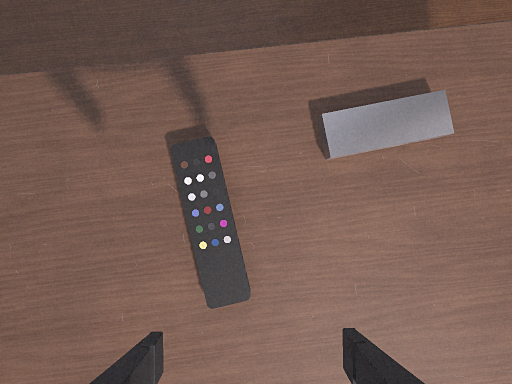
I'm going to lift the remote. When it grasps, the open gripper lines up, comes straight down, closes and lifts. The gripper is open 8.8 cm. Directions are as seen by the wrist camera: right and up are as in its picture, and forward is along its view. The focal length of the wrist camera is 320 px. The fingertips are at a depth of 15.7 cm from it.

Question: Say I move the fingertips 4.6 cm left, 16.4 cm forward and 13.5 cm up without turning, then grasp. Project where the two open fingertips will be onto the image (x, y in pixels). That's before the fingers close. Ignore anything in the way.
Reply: (164, 135) and (252, 134)

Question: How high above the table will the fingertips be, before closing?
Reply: 0.7 cm

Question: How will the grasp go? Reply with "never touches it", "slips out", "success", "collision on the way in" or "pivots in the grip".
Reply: slips out

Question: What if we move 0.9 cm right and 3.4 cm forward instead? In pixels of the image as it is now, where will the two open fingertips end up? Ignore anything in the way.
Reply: (194, 323) and (341, 320)

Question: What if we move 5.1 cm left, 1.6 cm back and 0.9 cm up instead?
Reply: (37, 348) and (237, 344)

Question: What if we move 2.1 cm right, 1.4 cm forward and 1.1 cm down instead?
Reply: (211, 360) and (375, 357)

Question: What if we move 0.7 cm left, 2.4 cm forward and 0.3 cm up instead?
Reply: (164, 325) and (319, 323)
